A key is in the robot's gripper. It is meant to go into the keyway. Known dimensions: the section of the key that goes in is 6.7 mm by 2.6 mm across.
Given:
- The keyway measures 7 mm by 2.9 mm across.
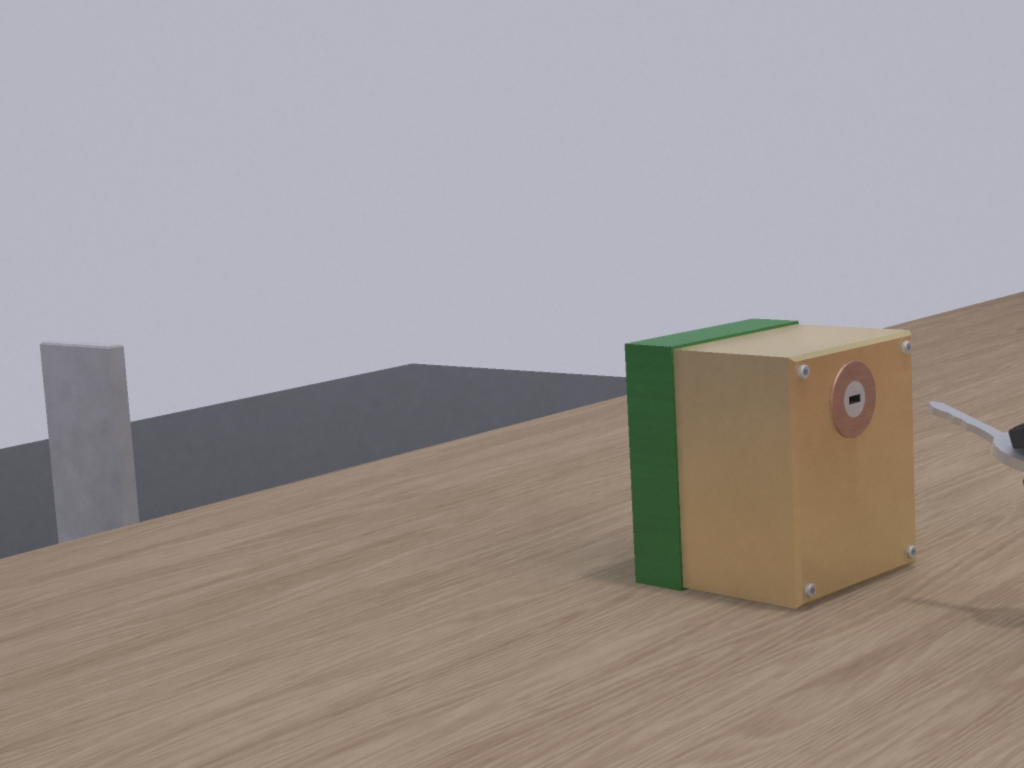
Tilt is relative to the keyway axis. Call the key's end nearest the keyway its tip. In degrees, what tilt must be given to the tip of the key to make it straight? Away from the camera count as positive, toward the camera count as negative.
+4°

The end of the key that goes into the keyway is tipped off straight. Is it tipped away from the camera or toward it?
toward

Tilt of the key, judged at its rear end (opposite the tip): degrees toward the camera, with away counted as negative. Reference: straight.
-4°

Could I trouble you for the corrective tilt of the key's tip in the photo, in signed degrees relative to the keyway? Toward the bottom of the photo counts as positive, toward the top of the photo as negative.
+20°

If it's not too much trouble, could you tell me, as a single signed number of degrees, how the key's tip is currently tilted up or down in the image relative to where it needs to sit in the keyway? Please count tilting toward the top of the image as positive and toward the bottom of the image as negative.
+20°

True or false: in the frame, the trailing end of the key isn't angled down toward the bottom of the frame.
False
